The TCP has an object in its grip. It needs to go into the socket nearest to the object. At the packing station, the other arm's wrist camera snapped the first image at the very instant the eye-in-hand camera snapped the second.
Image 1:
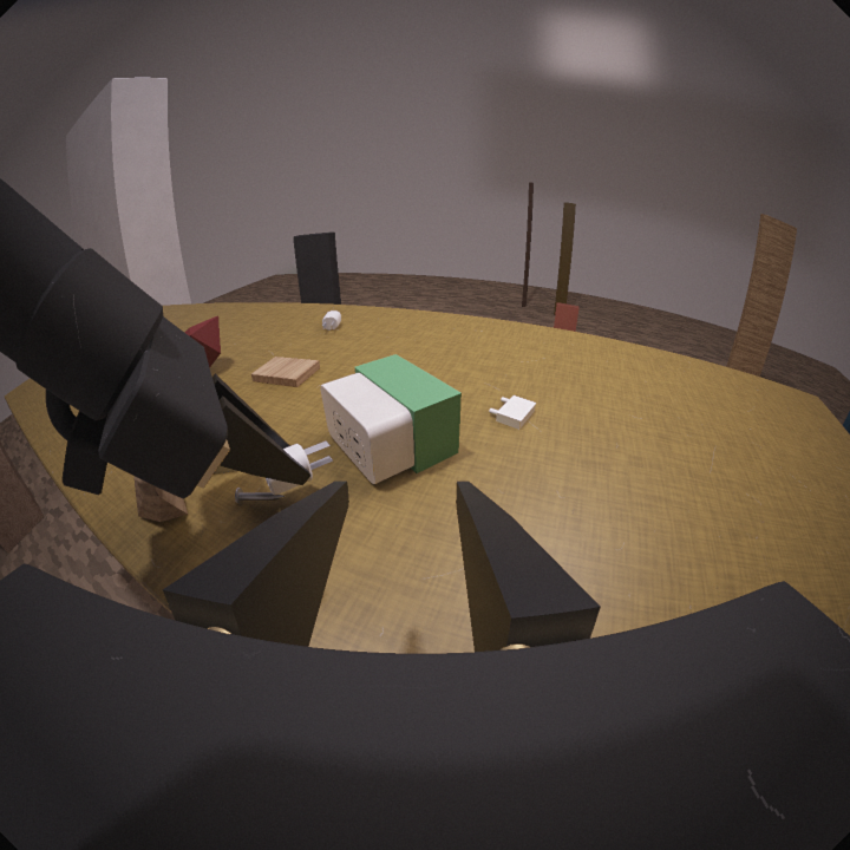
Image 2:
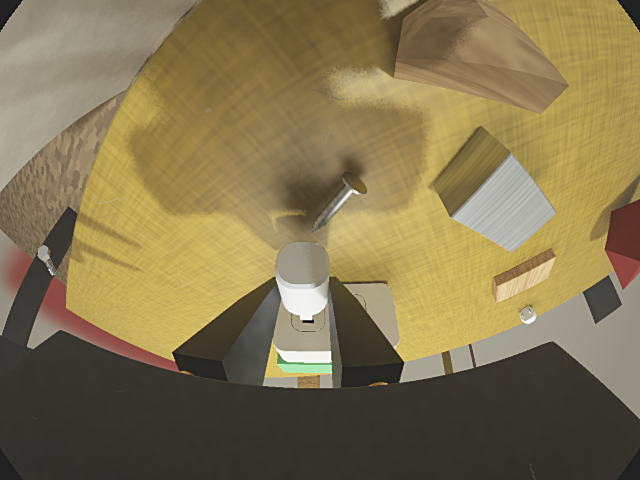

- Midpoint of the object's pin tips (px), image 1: (330, 451)
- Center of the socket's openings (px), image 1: (357, 447)
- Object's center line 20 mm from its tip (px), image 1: (302, 462)
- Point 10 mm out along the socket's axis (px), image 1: (344, 453)
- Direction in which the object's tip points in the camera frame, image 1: [0.81, -0.34, 0.48]
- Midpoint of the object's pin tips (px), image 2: (306, 308)
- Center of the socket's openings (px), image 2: (308, 312)
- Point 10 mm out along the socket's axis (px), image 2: (307, 306)
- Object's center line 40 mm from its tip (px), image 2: (302, 270)
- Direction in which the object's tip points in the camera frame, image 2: [0.00, 0.65, 0.76]
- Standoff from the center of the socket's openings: 20 mm
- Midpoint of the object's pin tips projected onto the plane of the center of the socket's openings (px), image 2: (308, 320)
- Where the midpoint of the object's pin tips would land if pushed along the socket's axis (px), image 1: (356, 441)
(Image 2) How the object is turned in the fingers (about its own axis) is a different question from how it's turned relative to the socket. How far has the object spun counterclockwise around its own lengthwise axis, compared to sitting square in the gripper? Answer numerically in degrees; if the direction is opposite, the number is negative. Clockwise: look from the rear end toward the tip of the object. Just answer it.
0
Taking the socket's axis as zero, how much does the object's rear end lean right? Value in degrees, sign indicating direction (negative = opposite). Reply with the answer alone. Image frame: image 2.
0
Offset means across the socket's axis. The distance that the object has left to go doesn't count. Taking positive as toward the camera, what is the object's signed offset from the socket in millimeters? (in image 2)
+6 mm
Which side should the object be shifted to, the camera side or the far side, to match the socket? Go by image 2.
The far side, 6 mm.
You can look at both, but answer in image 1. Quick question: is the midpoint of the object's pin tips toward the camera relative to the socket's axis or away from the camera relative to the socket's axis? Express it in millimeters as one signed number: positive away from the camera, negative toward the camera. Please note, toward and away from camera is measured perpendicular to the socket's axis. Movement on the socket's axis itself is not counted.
-4
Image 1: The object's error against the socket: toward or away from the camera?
Toward
